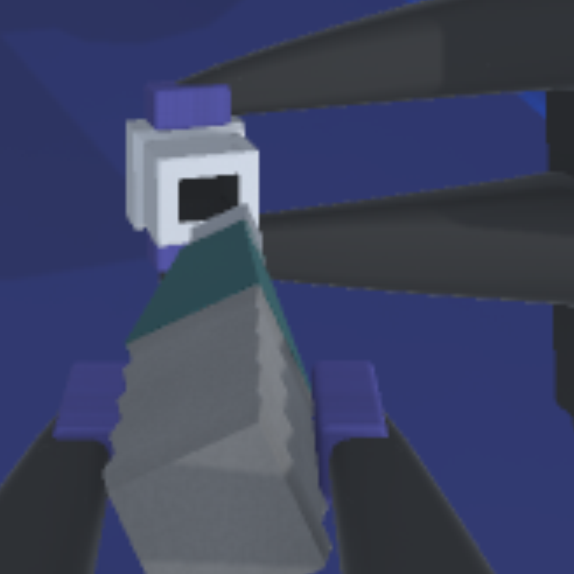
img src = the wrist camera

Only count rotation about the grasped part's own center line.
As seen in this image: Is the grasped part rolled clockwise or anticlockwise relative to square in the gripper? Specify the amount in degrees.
Anticlockwise, 25 degrees
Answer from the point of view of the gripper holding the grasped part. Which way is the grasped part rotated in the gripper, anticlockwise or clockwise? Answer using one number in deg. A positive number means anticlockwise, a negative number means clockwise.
+25
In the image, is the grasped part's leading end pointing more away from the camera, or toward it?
Away
